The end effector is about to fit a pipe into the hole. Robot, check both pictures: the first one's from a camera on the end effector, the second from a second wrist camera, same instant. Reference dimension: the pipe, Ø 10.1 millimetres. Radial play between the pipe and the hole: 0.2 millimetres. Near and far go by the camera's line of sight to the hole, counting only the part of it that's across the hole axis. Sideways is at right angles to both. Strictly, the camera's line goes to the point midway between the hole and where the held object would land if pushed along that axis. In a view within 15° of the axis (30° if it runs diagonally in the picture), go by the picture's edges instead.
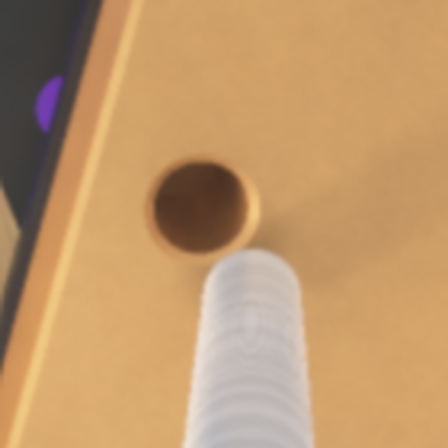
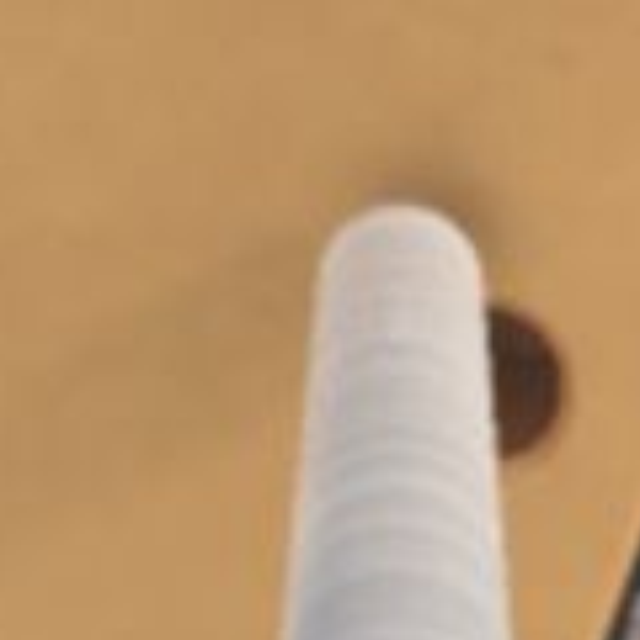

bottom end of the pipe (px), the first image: (252, 295)
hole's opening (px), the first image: (202, 210)
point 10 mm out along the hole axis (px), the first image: (214, 236)
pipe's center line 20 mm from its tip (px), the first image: (251, 357)
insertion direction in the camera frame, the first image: [-0.15, -0.25, 0.96]
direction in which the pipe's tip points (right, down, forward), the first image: [0.00, -0.22, 0.98]
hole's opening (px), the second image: (483, 390)
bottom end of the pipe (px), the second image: (400, 287)
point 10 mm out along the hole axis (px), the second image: (462, 438)
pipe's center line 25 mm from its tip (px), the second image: (398, 426)
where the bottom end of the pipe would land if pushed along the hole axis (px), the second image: (413, 264)
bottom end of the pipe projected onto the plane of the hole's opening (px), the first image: (244, 279)
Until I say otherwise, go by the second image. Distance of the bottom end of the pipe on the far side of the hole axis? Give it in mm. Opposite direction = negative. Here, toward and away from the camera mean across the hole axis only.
-5
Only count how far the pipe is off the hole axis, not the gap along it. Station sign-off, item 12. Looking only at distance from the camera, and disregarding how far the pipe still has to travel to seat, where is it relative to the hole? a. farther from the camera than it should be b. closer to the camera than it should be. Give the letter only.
b
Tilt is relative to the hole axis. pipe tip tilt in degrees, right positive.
-9
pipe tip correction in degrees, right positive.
9
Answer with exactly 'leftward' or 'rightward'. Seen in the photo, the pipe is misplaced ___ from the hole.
leftward
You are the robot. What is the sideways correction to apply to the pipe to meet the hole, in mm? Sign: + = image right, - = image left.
+8 mm
